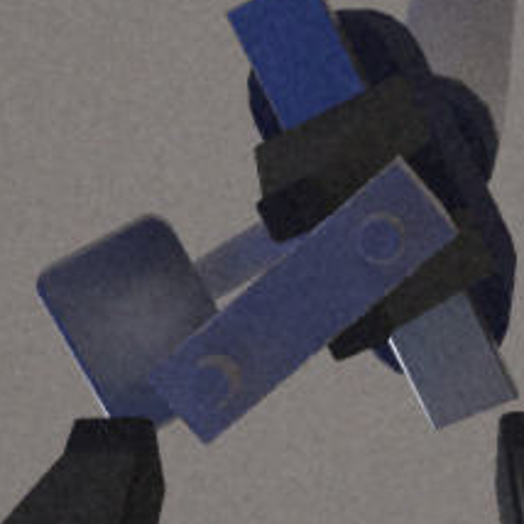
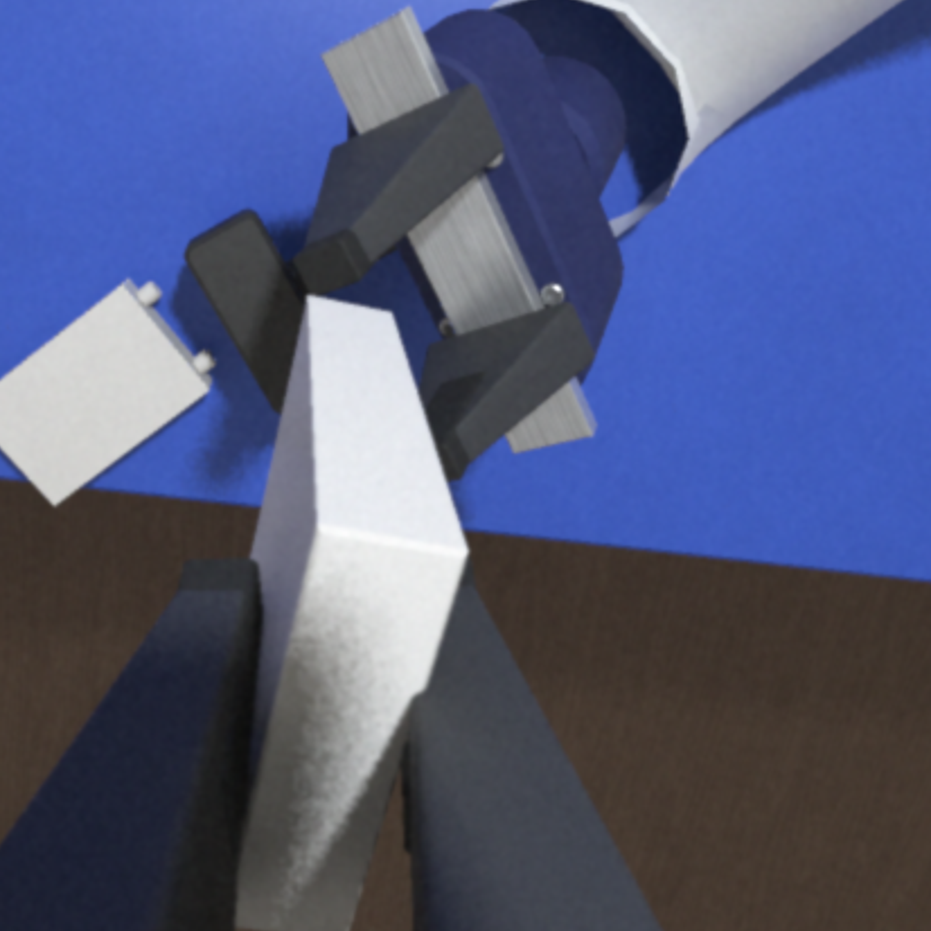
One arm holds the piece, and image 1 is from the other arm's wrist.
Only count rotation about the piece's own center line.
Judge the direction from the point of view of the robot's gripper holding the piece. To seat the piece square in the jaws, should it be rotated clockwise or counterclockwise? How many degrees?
Counterclockwise, 15 degrees
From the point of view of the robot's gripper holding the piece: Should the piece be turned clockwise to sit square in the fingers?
No
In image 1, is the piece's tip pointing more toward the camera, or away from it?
Toward
